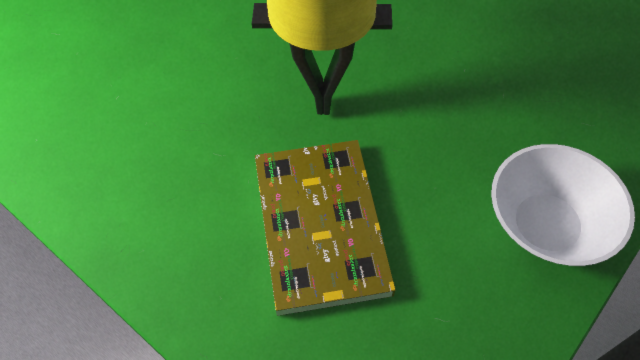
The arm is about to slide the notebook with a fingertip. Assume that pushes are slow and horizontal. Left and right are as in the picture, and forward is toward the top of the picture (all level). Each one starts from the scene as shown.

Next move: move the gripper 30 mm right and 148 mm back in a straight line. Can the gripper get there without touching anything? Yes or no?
No

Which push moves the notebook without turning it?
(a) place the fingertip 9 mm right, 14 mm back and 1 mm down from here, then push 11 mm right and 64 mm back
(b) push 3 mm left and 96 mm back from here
(b)

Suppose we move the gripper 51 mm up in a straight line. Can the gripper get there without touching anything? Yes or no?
Yes

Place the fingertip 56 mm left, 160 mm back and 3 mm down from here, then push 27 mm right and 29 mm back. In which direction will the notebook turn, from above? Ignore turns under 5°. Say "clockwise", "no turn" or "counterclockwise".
counterclockwise

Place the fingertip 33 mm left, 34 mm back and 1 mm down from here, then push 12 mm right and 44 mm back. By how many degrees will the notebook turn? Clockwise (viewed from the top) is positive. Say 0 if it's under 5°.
0

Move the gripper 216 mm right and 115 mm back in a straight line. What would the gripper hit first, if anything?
The bowl

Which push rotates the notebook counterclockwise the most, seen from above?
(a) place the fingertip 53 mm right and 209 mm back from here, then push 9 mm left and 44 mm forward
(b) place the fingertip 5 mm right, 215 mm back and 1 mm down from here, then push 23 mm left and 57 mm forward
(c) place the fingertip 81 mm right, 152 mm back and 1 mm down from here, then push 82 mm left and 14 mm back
(a)

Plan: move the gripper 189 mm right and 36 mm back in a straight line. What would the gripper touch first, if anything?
Nothing

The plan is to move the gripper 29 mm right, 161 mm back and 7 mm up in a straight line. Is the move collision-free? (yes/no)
no
